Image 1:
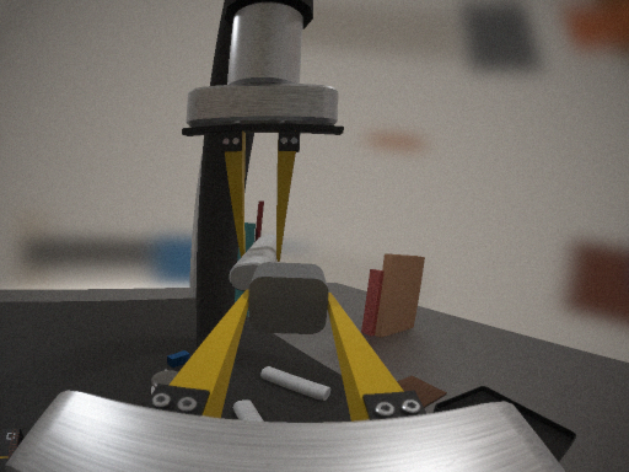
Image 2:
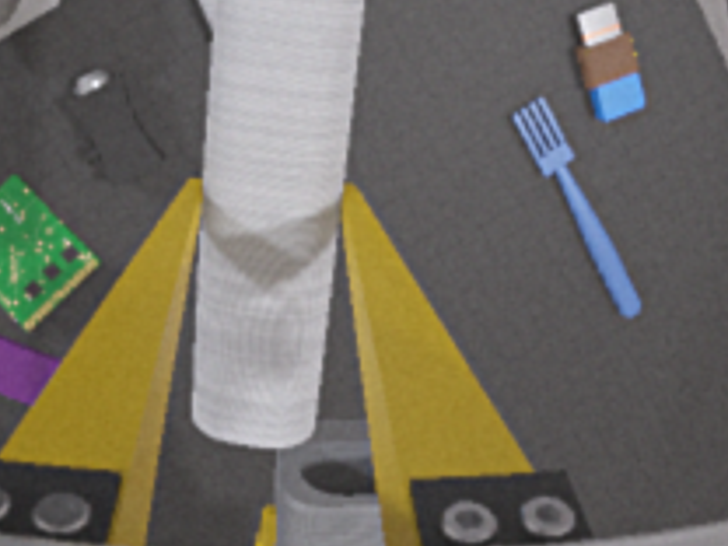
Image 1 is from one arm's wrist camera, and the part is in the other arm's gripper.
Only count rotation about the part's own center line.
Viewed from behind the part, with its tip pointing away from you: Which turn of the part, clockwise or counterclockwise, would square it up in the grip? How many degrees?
9° counterclockwise
